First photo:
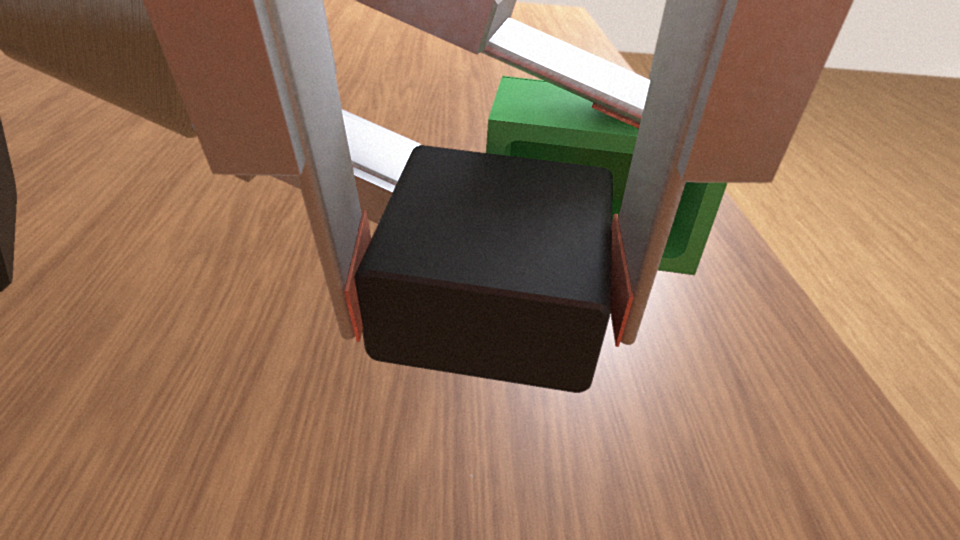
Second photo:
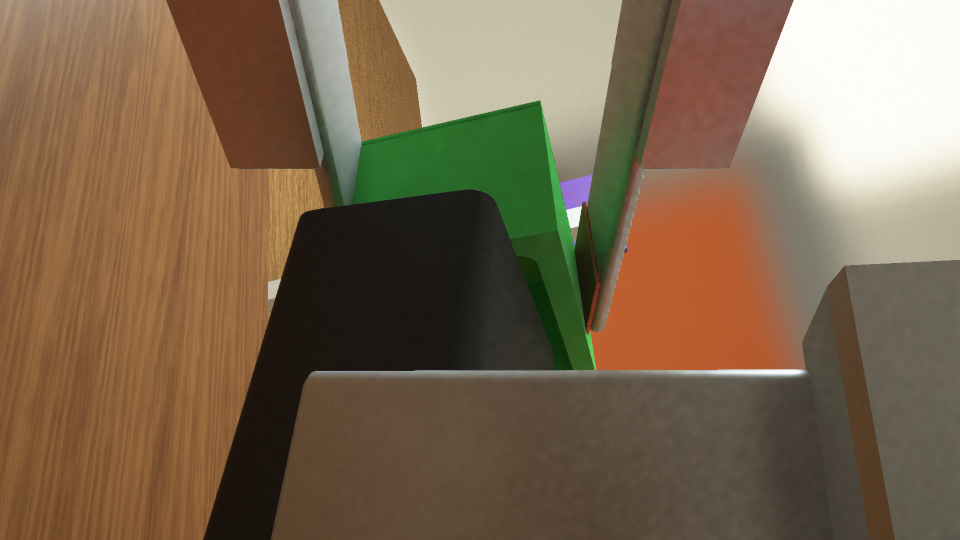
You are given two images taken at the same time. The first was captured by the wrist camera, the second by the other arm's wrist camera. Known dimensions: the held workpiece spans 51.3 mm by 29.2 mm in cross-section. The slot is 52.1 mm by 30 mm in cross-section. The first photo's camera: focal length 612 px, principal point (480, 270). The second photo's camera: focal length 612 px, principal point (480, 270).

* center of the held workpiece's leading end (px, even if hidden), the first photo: (507, 200)
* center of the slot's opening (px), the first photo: (597, 202)
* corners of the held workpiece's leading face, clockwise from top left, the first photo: (414, 145), (611, 169), (593, 252), (418, 228)
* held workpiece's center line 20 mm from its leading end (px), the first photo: (496, 250)
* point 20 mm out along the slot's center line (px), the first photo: (598, 245)
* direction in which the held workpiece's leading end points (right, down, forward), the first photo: [0.17, -0.68, 0.71]
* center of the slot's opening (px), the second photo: (485, 337)
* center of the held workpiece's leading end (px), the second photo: (445, 293)
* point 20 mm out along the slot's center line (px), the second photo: (489, 434)
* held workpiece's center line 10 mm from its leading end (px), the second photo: (438, 347)
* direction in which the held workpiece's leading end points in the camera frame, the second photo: [0.07, -0.83, 0.56]
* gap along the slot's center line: 0.0034 m
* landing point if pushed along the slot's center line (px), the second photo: (445, 277)
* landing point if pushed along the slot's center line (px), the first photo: (509, 194)
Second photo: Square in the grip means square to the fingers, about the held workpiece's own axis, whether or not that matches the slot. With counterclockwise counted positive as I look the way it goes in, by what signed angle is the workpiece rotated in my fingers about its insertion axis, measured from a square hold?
-2°
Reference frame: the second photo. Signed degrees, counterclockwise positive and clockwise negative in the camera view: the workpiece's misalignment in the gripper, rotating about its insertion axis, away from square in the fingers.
-2°
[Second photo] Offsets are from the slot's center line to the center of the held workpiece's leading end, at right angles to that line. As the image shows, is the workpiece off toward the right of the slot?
No
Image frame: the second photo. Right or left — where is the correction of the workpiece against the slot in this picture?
Right
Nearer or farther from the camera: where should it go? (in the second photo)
farther
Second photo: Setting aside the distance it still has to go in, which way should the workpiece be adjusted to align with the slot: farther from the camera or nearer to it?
Farther
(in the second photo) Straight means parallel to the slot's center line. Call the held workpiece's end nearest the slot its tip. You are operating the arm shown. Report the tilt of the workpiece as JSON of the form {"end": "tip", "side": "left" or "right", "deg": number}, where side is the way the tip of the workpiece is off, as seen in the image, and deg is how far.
{"end": "tip", "side": "right", "deg": 6}
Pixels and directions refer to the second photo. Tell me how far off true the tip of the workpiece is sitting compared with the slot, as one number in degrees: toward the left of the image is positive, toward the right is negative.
-6°
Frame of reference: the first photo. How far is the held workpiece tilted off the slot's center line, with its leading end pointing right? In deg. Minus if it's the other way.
1
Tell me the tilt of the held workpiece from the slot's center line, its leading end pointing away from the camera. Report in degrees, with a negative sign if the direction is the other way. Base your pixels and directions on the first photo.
-6
